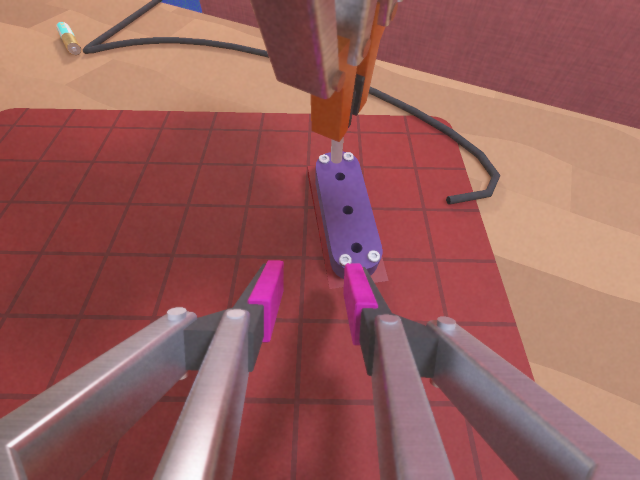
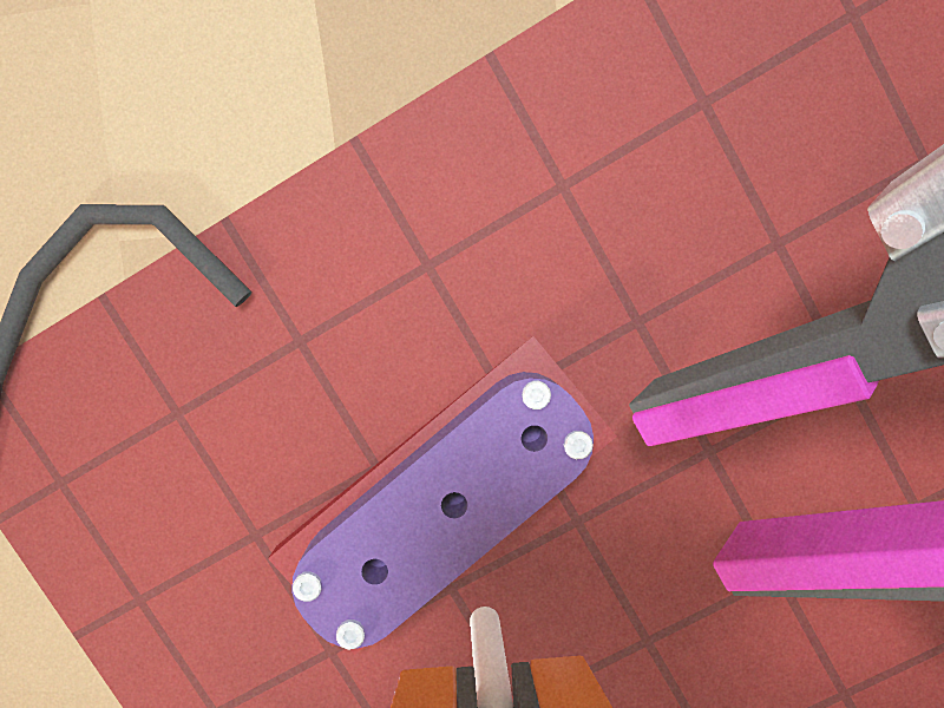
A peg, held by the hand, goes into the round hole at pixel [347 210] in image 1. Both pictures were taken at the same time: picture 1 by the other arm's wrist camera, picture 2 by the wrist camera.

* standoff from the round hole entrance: 38.0 mm
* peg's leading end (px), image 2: (484, 620)
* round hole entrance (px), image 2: (454, 505)
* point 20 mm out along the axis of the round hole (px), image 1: (352, 186)
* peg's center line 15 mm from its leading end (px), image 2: (491, 672)
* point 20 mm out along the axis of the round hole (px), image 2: (455, 536)

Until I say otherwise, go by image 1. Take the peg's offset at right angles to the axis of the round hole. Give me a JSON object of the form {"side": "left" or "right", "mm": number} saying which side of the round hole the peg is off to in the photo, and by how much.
{"side": "left", "mm": 8.7}

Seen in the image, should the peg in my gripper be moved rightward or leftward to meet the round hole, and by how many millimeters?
Rightward, 8.7 mm
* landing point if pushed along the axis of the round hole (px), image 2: (474, 540)
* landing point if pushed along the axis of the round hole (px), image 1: (331, 209)
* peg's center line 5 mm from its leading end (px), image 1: (336, 150)
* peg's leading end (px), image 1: (336, 159)
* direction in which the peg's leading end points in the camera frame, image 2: [-0.04, -0.11, 0.99]
